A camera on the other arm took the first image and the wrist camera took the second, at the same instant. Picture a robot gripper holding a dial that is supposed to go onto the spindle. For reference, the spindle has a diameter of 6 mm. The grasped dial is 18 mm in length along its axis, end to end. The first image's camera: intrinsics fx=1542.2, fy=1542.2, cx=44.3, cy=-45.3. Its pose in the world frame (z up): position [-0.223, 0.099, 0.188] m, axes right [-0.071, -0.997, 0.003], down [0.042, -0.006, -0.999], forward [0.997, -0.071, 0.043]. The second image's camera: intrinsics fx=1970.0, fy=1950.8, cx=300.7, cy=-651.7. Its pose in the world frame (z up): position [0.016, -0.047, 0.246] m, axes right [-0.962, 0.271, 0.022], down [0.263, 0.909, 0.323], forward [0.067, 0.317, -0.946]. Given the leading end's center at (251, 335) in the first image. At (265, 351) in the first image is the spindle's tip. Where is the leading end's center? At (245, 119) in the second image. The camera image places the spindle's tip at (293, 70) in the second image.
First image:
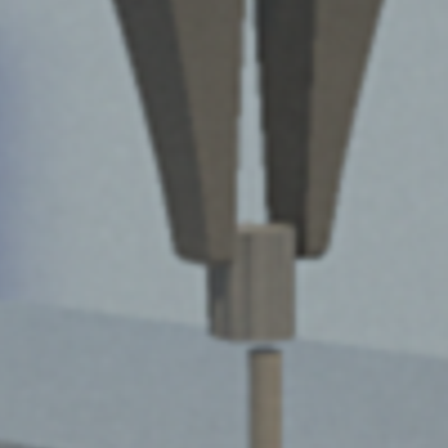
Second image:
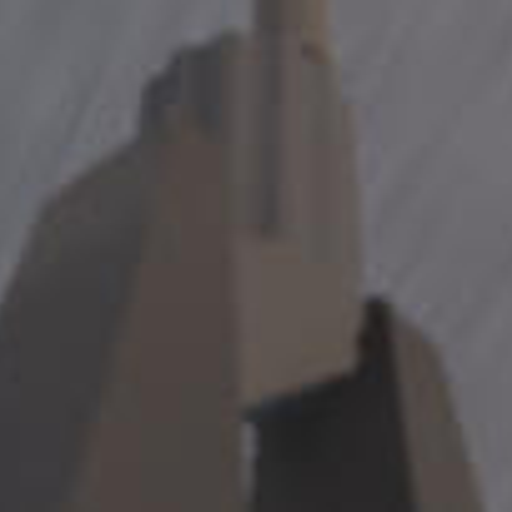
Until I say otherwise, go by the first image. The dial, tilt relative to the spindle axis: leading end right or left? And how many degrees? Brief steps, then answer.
Leading end at (251, 335)
10 mm back along its center line: (251, 276)
If it were straight, that would be at (251, 276)
The difference has a component of 0.4 px left
At about 5.82 px/mm, that's 0.4 / 5.82 = 0.1 mm
Its rear end leans asin(0.1 / 10) = 1° that way, so its leading end points right
=> right, 1°

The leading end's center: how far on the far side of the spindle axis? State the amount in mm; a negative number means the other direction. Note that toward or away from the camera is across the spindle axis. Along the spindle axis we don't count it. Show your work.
The first image: leading end at (251, 335), spindle at (265, 351)
The second image: leading end at (245, 119), spindle at (293, 70)
Let g be the gap along the axis, d the offset away from the first image's camera, and s the offset to the right in the first image
s ≈ -2.3 mm
In the first image it looks 2.6 mm out along the axis: 0.98 g + 0.2 d = 2.6
In the second image it looks -3.4 mm across the axis (right is positive): -1.0 d - 0.04 s = -3.4
Solving: g = 1.9 mm, d = 3.5 mm
=> 3.5

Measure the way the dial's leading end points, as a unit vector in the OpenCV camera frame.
[0.00, 1.00, -0.06]

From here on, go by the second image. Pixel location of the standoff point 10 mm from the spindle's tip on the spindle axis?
(296, 172)

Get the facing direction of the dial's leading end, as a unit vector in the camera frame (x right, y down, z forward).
[-0.01, -0.33, 0.94]

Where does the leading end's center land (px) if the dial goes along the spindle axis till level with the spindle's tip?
(245, 100)

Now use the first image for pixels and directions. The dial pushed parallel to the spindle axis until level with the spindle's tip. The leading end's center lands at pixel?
(251, 346)

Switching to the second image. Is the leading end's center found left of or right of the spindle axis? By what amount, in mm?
left, 3.4 mm
